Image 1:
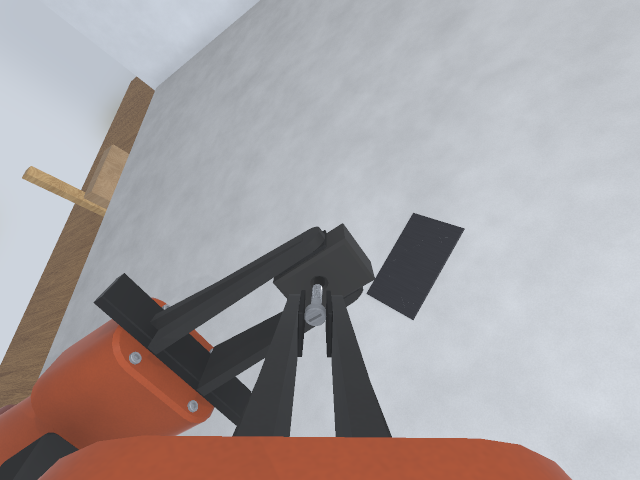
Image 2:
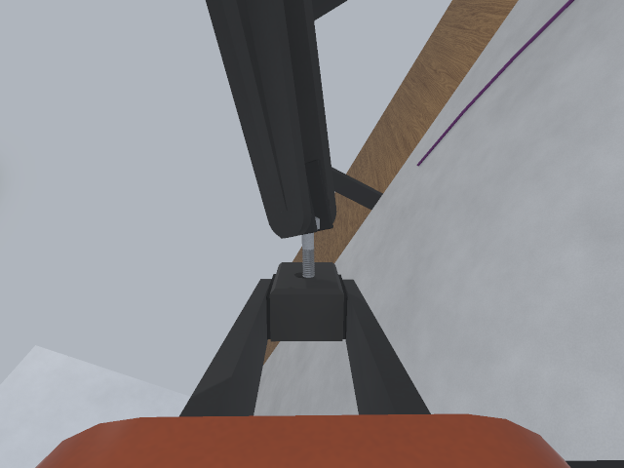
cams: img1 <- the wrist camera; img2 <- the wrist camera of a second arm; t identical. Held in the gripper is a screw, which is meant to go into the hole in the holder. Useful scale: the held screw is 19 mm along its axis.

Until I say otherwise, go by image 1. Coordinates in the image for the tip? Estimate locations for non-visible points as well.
[317, 288]
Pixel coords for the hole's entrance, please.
[319, 283]
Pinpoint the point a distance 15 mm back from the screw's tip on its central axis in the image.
[315, 310]
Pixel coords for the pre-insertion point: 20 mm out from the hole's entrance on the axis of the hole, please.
[319, 314]
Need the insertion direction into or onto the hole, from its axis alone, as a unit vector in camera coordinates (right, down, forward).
[-0.02, -0.43, 0.90]
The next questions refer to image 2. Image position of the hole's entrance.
[304, 275]
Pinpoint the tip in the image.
[308, 276]
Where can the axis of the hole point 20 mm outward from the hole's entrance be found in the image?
[304, 215]
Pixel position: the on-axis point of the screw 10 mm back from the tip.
[308, 246]
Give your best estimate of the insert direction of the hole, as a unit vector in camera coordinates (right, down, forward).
[-0.01, 0.98, 0.19]
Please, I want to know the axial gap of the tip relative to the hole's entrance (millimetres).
0.2 mm
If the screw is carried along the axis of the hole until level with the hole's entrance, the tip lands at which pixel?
[308, 276]
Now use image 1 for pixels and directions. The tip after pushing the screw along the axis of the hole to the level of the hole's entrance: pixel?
[317, 287]
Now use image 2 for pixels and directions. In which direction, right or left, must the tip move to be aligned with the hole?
left
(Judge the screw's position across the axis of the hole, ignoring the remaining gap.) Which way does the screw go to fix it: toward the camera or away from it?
Away from the camera, 1.8 mm.
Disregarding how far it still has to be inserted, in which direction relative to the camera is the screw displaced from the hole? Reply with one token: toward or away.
toward
